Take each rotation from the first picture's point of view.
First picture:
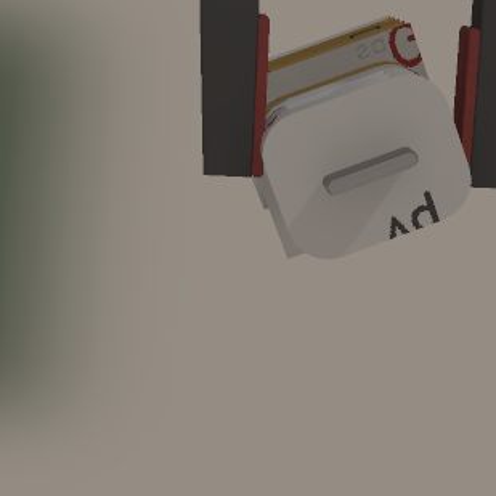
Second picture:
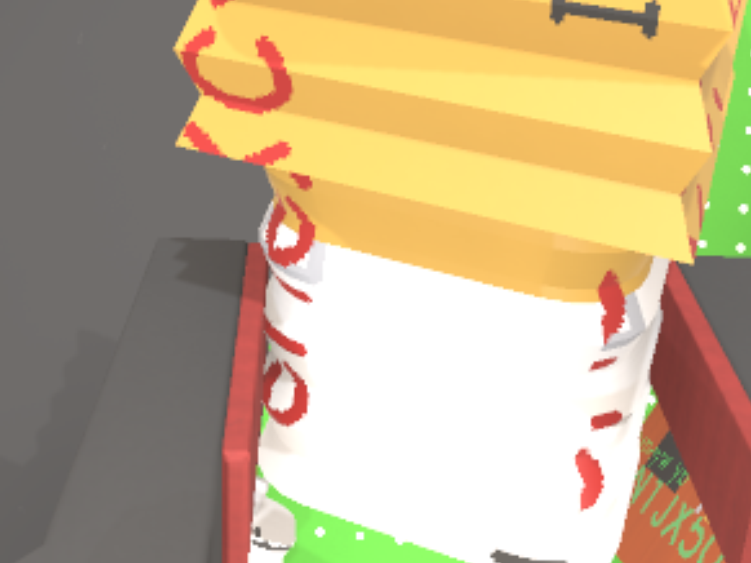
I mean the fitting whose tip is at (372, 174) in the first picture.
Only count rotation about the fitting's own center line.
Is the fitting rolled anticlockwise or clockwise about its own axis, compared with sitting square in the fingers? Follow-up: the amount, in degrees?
Anticlockwise, 23°
